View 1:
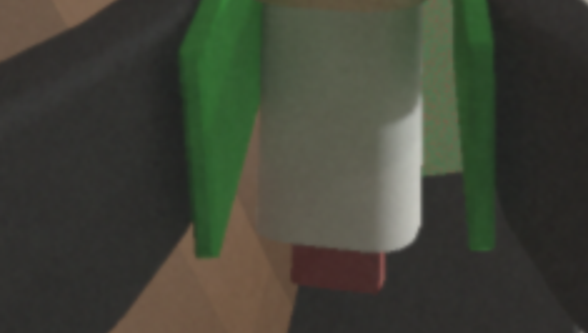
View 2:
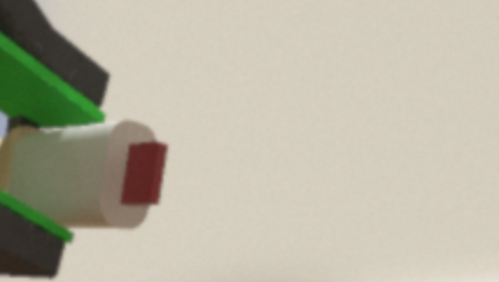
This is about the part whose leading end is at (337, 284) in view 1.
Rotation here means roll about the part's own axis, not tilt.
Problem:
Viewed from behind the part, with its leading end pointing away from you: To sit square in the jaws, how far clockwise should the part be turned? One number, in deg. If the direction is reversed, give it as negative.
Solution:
-11
